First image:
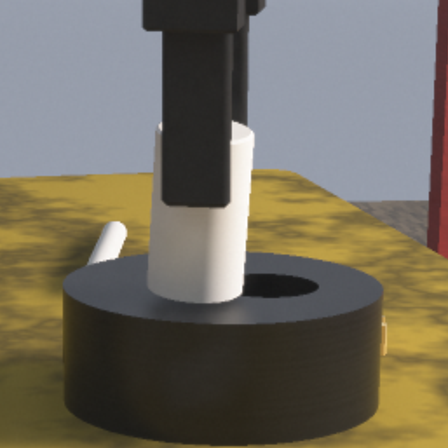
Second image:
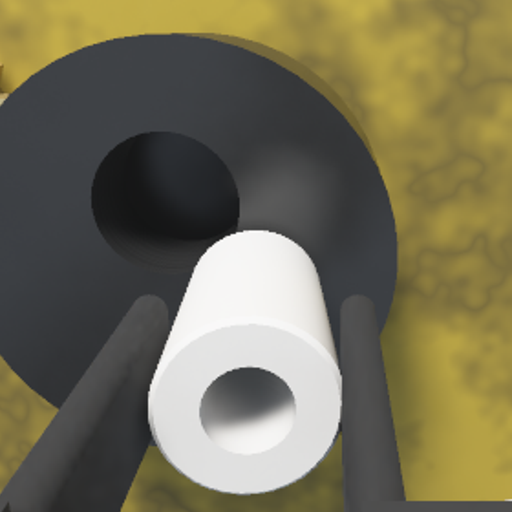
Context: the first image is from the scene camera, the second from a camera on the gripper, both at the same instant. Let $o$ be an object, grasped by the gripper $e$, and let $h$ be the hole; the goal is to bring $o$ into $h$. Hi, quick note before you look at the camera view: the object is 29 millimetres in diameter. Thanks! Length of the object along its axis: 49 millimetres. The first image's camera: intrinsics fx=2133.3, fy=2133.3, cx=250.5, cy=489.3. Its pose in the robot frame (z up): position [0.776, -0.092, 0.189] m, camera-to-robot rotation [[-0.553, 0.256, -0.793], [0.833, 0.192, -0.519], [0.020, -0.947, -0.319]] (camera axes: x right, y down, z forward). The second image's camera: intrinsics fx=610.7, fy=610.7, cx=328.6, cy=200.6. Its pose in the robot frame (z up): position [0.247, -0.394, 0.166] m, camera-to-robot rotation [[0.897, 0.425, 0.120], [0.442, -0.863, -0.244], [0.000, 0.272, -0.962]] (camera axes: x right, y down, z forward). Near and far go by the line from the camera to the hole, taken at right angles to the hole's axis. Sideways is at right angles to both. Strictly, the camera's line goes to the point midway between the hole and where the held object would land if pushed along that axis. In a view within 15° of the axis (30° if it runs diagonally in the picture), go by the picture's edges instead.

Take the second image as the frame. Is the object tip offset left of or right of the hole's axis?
right
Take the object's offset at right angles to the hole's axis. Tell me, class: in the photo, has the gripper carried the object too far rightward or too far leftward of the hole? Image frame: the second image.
It has carried it too far rightward.
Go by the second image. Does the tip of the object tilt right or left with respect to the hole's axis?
left
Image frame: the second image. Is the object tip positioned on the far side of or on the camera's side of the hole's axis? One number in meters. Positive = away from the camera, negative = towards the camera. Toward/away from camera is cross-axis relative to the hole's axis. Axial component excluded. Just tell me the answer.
0.0077
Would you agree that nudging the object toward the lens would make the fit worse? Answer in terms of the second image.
No
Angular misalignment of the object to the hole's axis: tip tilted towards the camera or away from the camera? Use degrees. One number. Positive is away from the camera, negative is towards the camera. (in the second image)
6
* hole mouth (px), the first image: [266, 285]
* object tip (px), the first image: [194, 286]
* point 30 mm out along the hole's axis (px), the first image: [268, 189]
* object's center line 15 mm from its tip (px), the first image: [197, 239]
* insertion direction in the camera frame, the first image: [-0.02, 0.95, 0.32]
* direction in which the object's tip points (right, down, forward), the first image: [-0.07, 0.91, 0.41]
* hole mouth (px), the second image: [165, 205]
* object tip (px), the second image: [255, 293]
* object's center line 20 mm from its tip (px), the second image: [253, 329]
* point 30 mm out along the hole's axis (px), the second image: [120, 253]
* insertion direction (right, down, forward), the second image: [0.00, -0.27, 0.96]
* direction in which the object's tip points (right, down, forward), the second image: [-0.09, -0.21, 0.97]
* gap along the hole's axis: 0.0031 m
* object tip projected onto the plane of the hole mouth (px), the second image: [257, 287]
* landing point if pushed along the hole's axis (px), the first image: [194, 296]
